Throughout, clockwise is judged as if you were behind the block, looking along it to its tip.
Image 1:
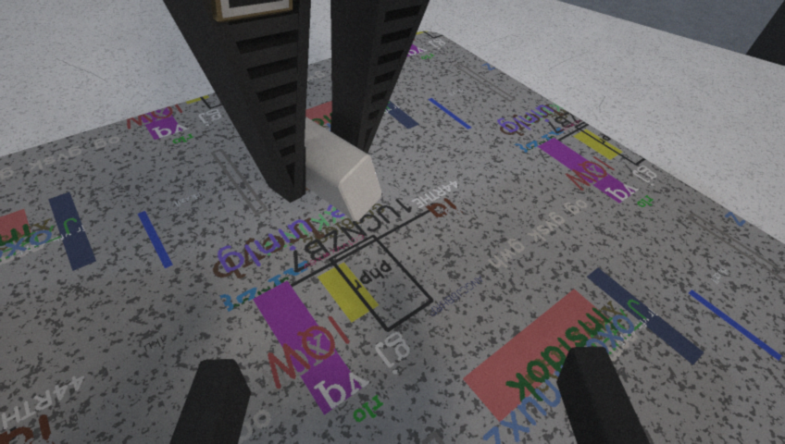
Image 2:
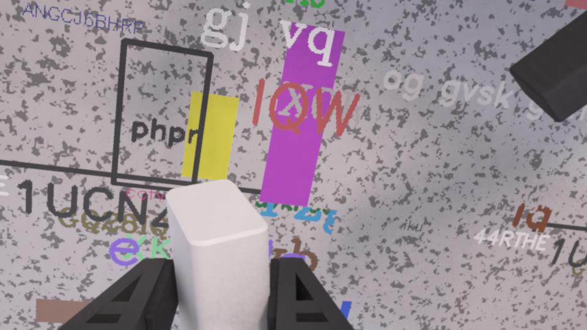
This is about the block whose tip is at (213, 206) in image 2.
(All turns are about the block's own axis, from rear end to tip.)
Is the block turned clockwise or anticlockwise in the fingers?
Clockwise

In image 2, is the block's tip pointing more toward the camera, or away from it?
Toward

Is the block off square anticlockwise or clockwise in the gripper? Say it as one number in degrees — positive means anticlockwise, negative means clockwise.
-24
